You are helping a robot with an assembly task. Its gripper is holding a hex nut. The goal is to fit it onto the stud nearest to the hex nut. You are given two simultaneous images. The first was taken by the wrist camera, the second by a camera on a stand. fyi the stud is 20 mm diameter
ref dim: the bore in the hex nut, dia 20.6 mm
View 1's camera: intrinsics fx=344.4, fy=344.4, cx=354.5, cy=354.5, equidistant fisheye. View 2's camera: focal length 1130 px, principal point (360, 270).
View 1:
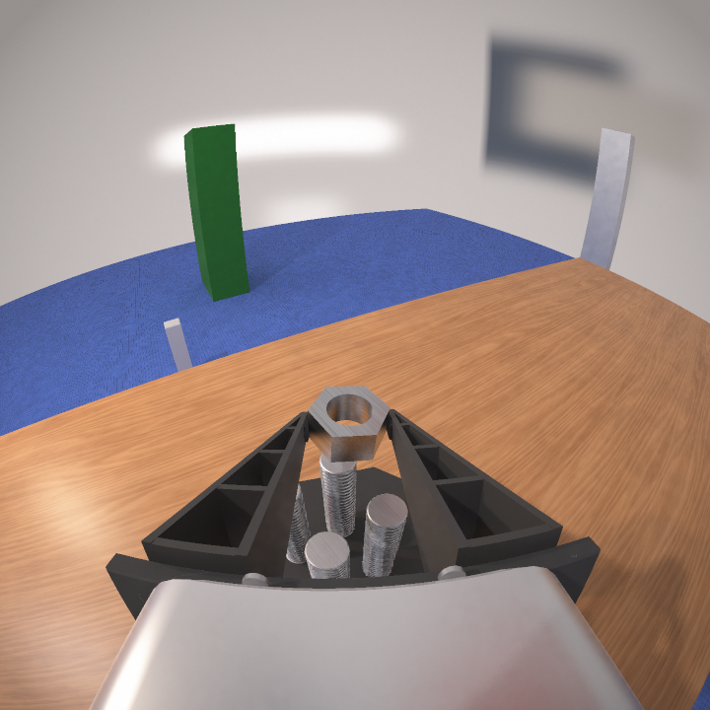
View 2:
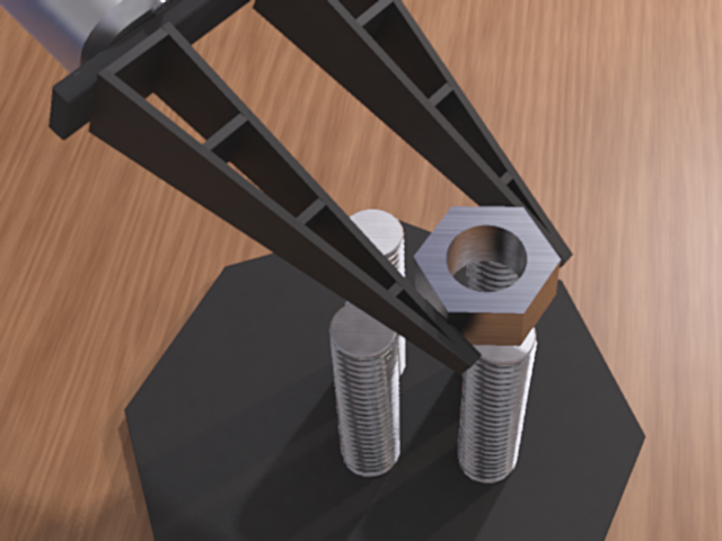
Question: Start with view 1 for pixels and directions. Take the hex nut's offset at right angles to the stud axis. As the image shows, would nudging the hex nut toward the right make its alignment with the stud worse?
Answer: Yes
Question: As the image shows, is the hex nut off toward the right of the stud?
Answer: Yes
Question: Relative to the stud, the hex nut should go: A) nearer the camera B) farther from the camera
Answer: B
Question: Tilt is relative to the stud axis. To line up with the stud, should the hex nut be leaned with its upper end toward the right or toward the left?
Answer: Its upper end should be leaned toward the left.
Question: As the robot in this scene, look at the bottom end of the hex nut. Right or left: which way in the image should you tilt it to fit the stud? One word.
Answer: right
